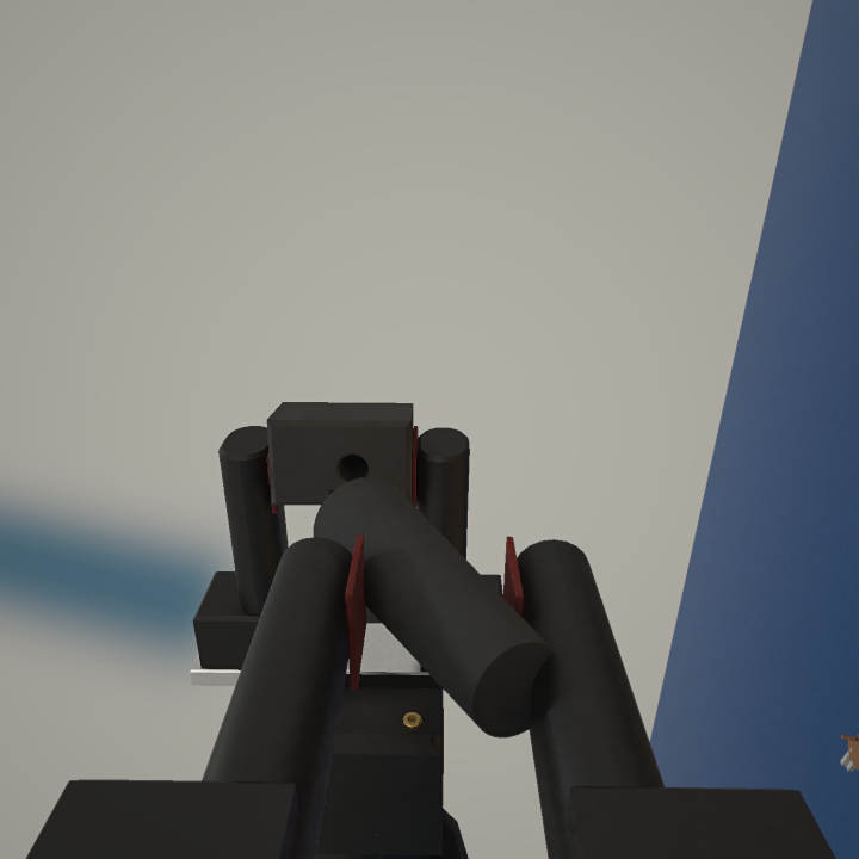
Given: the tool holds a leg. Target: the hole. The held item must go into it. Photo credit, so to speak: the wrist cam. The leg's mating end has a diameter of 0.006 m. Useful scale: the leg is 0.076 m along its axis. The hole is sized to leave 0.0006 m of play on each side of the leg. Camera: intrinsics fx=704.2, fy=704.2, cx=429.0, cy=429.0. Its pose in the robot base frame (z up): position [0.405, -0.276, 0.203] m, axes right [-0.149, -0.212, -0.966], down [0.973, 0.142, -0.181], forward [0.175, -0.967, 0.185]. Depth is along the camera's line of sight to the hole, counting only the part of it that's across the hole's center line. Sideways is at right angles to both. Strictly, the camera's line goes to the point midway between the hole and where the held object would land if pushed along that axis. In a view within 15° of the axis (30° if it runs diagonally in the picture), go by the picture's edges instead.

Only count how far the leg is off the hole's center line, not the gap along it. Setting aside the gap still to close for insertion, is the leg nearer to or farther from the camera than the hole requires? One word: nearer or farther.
farther

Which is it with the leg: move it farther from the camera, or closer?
Move it closer to the camera, 4.4 mm.

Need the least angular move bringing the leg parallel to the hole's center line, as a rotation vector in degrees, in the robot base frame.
[26, -3, -3]

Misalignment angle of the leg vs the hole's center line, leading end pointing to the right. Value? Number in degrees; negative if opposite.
-24

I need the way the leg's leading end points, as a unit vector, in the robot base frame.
[-0.02, -0.78, 0.62]

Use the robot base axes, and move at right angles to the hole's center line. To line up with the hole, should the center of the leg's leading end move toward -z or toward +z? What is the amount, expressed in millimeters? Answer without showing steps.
-z, 2.1 mm

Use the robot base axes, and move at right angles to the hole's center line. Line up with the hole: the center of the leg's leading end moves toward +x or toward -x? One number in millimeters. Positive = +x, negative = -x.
-4.0

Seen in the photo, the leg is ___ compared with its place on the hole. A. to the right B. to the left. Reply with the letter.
B

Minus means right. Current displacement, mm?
1.2 mm
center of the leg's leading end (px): (336, 498)
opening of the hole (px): (353, 469)
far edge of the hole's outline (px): (348, 483)
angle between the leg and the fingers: 27°
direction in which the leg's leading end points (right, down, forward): [-0.43, -0.25, 0.87]
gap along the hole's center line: 9.2 mm
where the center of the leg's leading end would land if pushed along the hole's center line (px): (342, 484)
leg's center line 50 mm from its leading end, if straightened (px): (292, 615)
